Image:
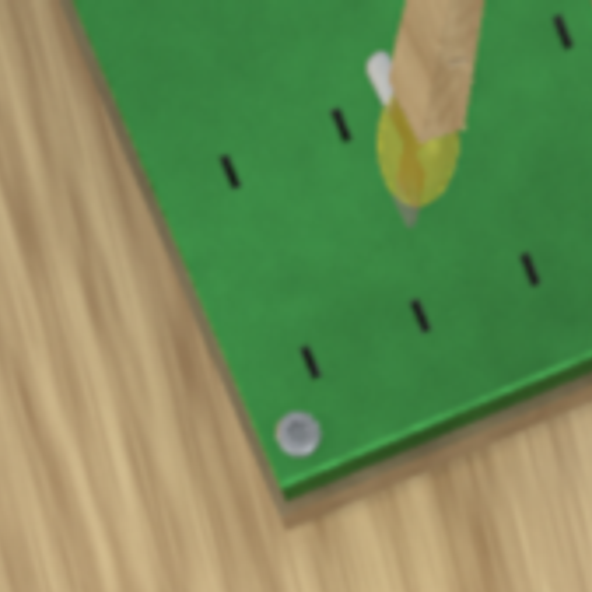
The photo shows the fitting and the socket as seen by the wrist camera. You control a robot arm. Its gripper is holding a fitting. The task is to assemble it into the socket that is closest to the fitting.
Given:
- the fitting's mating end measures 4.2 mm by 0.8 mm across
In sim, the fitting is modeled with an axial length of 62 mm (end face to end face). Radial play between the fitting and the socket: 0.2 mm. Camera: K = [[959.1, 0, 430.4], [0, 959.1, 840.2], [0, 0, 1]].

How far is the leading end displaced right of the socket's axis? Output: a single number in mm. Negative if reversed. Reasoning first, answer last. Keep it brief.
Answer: Leading end at (404, 212), socket at (420, 315)
Gap along the axis ≈ 20.5 mm
Pushed straight in, it lands at (404, 300)
Its miss has a component of 16.5 px left
Scale that way ≈ 6.97 px/mm
Offset = 16.5 / 6.97 = 2.4 mm
=> -2.4
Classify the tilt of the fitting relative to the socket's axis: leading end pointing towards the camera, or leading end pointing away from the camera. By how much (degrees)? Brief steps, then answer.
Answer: If it were straight, the fitting would be seen about 31° from end-on
It's seen about 38° from end-on
Its rear end leans 38 - 31 = 7° away from the camera, so its leading end points towards the camera
=> Towards, 7 deg
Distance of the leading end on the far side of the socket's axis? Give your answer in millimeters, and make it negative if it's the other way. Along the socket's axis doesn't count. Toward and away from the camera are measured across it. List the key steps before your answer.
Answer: Leading end at (404, 212), socket at (420, 315)
Gap along the axis ≈ 20.5 mm
Pushed straight in, it lands at (404, 300)
Its miss has a component of 15.3 px away from the camera
Scale that way ≈ 7.12 px/mm
Offset = 15.3 / 7.12 = 2.1 mm
=> 2.1
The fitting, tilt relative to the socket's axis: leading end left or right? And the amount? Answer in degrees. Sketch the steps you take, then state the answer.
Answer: Leading end at (404, 212)
20 mm back along its center line: (432, 72)
If it were straight, that would be at (404, 92)
The difference has a component of 27.7 px right
At about 9.85 px/mm, that's 27.7 / 9.85 = 2.8 mm
Its rear end leans asin(2.8 / 20) = 8° that way, so its leading end points left
=> Left, 8 deg
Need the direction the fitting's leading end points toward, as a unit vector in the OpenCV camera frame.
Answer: [-0.17, 0.07, 0.98]
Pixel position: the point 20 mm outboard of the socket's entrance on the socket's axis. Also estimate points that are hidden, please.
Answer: (423, 233)
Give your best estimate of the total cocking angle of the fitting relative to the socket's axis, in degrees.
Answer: 11 deg
